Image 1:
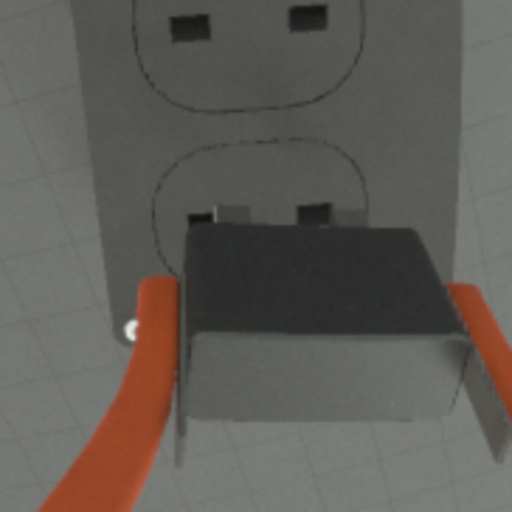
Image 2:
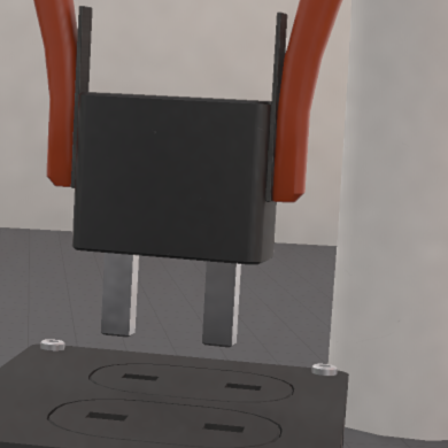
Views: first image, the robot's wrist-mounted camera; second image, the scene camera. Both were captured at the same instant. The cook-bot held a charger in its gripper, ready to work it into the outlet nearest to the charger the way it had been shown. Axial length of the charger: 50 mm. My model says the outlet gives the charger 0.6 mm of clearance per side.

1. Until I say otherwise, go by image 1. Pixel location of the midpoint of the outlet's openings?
(260, 219)
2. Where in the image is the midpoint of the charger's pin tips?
(289, 215)
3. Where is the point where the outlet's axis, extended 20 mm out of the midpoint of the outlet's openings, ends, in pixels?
(268, 272)
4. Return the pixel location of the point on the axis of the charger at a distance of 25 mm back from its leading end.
(306, 286)
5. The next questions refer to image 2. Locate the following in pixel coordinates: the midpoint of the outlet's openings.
(191, 381)
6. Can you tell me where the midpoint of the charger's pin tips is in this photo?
(167, 340)
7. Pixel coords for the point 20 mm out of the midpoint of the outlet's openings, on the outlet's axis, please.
(197, 288)
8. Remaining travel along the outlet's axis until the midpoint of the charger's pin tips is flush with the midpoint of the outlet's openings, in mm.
9.5 mm
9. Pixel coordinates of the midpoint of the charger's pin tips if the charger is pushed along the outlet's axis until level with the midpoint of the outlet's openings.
(164, 384)
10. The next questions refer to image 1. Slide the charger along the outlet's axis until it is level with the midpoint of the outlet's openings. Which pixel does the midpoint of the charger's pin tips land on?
(284, 193)
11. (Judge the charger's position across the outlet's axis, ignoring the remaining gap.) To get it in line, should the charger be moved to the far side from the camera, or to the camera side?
To the far side from the camera, 5.0 mm.
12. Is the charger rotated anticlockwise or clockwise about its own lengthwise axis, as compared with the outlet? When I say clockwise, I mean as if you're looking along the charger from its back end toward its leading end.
clockwise
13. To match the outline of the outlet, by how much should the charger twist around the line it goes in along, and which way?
Anticlockwise, 8°.
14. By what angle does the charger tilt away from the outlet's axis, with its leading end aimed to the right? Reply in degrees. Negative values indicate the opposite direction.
-1
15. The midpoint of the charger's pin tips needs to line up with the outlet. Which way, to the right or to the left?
left
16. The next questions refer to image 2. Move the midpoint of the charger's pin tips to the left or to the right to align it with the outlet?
right
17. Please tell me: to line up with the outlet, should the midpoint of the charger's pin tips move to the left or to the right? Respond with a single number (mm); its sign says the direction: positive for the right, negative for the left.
5.5
